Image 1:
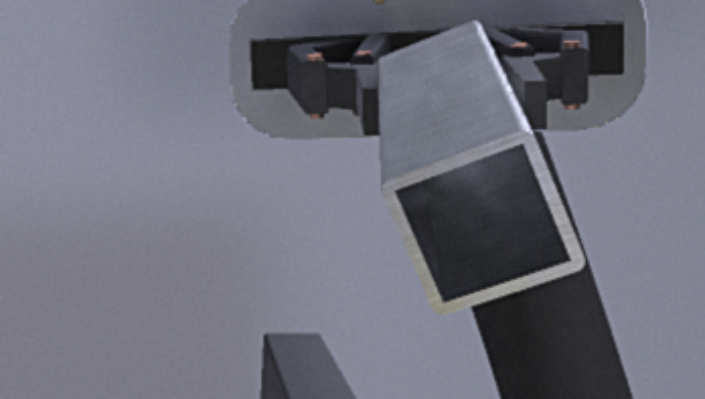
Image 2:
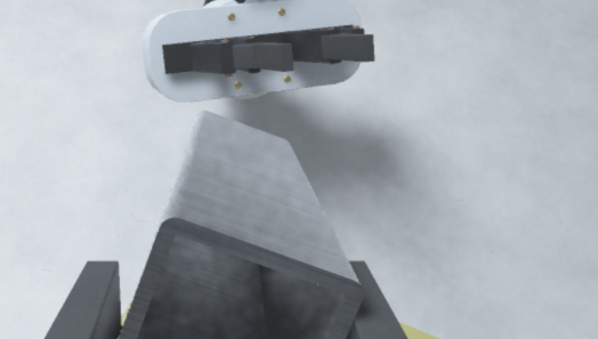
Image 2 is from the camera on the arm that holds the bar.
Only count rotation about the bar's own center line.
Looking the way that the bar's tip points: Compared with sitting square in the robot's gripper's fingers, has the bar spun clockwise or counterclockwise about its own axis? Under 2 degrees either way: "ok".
Clockwise

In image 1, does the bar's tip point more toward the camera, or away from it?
Toward

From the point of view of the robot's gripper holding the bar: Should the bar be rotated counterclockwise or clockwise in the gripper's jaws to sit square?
Counterclockwise
